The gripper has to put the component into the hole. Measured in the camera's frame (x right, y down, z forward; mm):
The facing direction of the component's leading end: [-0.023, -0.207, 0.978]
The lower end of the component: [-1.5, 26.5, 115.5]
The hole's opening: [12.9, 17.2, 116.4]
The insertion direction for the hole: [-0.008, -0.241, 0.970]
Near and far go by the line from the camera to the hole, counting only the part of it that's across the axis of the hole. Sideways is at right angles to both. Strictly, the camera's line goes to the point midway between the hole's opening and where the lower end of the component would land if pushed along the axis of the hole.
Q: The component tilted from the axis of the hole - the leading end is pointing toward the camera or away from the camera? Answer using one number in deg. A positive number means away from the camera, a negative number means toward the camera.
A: +2

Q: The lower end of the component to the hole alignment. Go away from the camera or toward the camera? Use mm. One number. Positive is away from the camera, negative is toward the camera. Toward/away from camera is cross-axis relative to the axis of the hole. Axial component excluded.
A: -7

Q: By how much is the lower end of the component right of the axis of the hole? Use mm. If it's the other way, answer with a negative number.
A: -15

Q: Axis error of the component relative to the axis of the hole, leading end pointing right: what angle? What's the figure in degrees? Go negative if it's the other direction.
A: -1
